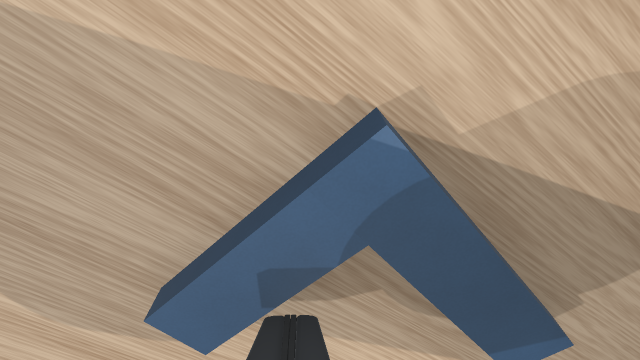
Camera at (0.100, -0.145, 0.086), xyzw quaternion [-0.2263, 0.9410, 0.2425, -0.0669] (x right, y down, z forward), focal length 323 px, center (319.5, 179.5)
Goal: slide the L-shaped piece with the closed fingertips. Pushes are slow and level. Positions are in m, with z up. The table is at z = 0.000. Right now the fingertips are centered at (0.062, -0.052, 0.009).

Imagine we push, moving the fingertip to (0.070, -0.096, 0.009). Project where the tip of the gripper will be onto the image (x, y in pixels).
(331, 222)

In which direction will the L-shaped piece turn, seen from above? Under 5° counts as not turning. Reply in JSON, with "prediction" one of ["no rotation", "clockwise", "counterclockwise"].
{"prediction": "clockwise"}

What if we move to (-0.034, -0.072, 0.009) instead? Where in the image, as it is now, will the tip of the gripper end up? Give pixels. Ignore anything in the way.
(529, 359)

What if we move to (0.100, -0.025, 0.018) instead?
(155, 357)
